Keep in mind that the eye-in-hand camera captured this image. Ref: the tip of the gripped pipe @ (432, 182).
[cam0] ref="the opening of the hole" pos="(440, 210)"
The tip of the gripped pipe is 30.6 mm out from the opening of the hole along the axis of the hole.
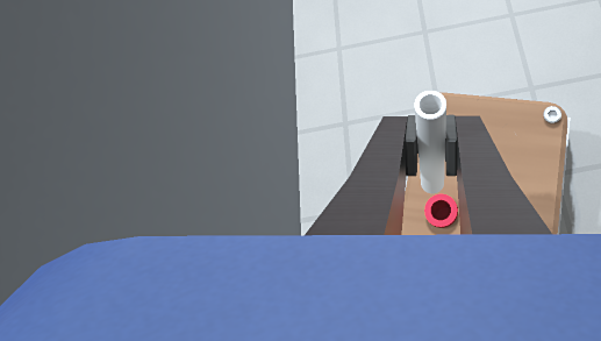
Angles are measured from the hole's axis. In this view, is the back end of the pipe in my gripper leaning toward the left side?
No

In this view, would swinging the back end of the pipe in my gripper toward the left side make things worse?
No

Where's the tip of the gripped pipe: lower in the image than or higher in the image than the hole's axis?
higher

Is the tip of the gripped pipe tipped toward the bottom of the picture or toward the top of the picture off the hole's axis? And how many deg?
down, 5°

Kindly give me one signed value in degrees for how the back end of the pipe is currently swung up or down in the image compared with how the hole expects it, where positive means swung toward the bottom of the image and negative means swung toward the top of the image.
-5°

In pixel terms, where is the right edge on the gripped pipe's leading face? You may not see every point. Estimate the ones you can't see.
(444, 182)

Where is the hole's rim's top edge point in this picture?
(440, 199)

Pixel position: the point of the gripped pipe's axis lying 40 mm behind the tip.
(430, 123)

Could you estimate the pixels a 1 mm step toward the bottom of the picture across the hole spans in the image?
3.0

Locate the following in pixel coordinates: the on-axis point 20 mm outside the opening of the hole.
(431, 197)

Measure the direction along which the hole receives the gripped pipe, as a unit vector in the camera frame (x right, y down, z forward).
[0.15, 0.32, 0.94]

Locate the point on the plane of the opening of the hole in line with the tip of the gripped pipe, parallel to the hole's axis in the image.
(446, 203)

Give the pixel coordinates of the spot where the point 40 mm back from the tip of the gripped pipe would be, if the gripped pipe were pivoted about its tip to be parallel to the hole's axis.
(404, 140)

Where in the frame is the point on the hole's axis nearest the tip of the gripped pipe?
(425, 189)
